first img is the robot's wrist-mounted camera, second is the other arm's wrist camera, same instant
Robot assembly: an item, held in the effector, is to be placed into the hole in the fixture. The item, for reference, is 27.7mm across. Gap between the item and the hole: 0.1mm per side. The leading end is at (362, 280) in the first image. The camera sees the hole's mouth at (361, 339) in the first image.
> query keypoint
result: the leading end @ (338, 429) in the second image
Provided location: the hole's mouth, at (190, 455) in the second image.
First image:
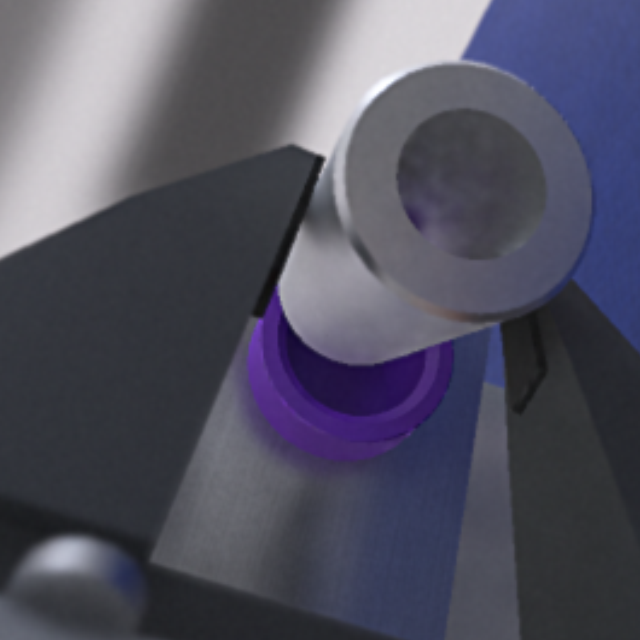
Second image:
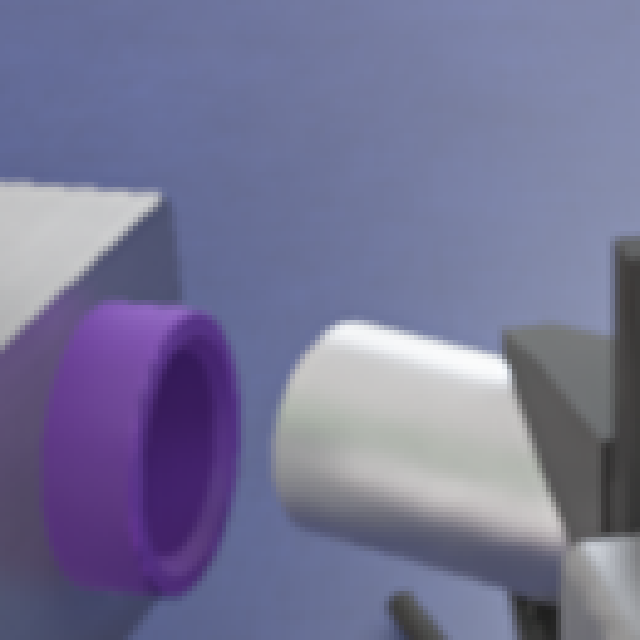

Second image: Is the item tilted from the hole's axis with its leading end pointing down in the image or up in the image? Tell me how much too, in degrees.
8° up
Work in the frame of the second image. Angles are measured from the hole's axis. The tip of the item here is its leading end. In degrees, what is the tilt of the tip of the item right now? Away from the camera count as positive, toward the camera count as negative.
+15°
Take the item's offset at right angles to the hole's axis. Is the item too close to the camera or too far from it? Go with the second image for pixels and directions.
Too close
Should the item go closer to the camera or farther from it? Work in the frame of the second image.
Farther
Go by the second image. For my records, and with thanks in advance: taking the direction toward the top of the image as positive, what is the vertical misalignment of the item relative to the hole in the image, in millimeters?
+5 mm
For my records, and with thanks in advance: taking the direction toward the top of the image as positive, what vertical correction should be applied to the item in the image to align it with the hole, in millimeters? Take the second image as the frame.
-5 mm
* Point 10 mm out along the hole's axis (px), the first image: (377, 318)
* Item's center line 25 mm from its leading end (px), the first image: (398, 248)
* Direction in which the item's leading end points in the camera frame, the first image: [-0.29, 0.31, 0.91]
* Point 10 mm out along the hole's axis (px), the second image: (261, 462)
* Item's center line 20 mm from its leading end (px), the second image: (468, 464)
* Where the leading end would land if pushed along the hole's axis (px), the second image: (185, 413)
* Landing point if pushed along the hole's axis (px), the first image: (330, 329)
